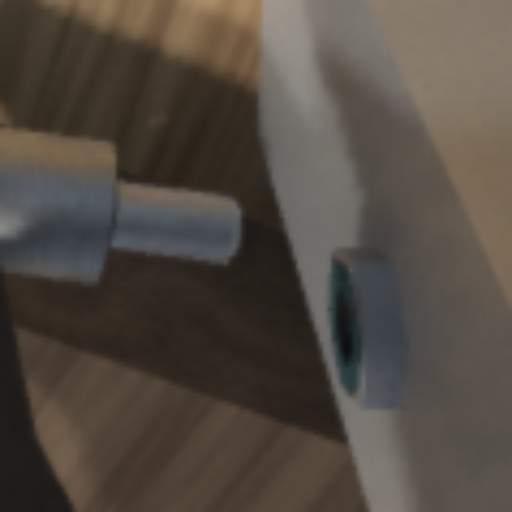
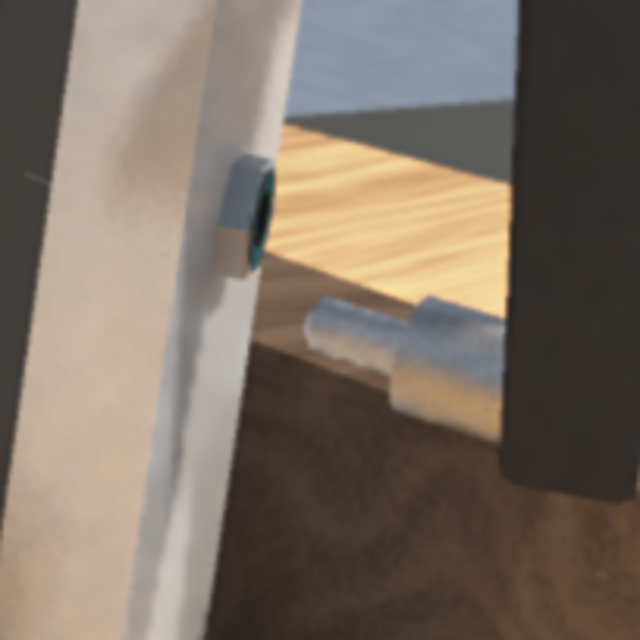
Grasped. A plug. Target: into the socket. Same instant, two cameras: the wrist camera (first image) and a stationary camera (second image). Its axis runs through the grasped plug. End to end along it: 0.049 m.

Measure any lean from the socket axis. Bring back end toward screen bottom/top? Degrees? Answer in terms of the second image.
Toward screen top, 5°
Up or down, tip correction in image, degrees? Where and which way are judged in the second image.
Down 5°
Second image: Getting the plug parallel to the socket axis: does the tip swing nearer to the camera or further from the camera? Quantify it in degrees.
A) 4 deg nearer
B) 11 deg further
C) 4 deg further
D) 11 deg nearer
D
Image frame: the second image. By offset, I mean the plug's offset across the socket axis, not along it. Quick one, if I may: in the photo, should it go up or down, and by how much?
Up, 9 mm
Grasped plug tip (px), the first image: x=235, y=231
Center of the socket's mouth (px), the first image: x=343, y=326
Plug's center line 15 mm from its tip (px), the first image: x=54, y=206
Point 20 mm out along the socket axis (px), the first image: x=86, y=336
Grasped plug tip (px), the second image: x=312, y=321
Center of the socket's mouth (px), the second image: x=262, y=220
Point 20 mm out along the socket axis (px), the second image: x=458, y=260
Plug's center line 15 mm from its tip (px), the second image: x=452, y=365
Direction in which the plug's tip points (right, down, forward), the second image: [-0.86, -0.22, 0.45]
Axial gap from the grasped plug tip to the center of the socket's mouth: 7 mm
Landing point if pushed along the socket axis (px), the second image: x=242, y=306
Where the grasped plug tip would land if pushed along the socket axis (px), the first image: x=324, y=227
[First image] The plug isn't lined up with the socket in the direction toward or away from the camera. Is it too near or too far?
Too far
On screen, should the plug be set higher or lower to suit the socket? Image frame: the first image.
lower
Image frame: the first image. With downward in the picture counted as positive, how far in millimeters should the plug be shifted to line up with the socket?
+8 mm
